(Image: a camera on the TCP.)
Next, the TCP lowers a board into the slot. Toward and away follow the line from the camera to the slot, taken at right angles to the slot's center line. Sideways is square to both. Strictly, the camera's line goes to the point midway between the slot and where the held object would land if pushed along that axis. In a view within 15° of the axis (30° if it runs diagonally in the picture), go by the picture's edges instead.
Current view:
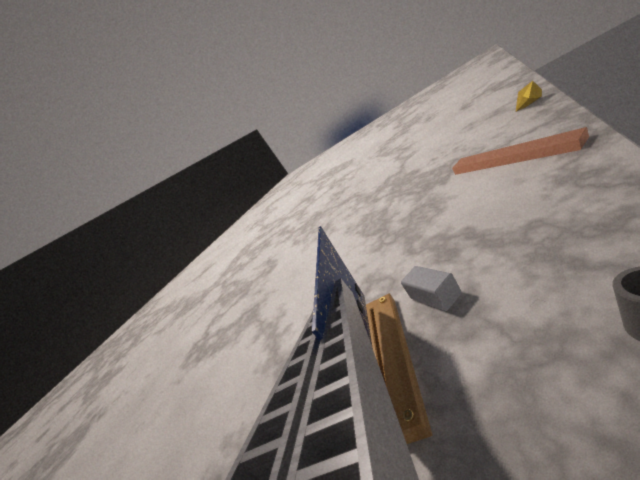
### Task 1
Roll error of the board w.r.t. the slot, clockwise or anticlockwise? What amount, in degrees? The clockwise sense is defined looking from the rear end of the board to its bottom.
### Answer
1° clockwise
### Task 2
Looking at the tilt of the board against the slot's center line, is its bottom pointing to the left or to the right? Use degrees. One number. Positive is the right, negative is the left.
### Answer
-3
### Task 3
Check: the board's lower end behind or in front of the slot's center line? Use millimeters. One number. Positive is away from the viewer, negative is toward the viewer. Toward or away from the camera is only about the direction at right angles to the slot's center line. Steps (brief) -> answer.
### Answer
Bottom at [370, 342], slot at [378, 352]
Gap along the axis ≈ 8.2 mm
Pushed straight in, it lands at [378, 352]
Its miss has a component of 0.1 px away from the viewer
Scale that way ≈ 1.33 px/mm
Offset = 0.1 / 1.33 = 0.1 mm
Final answer: +0.1
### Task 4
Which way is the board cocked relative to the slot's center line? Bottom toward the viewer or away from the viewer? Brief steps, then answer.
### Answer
Bottom at [370, 342]
50 mm back along its center line: [325, 278]
If it were straight, that would be at [318, 275]
The difference has a component of 5.6 px toward the viewer
At about 0.91 px/mm, that's 5.6 / 0.91 = 6.2 mm
Its rear end leans asin(6.2 / 50) = 7° that way, so its bottom points away from the viewer
Final answer: away
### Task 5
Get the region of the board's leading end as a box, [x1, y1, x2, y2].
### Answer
[362, 297, 382, 410]
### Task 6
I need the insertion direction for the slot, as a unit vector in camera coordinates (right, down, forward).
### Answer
[0.55, 0.76, 0.36]
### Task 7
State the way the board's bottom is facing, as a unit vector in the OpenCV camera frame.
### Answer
[0.47, 0.75, 0.47]
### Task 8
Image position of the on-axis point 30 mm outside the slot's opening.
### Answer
[349, 315]
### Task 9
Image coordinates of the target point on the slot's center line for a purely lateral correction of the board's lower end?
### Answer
[370, 342]
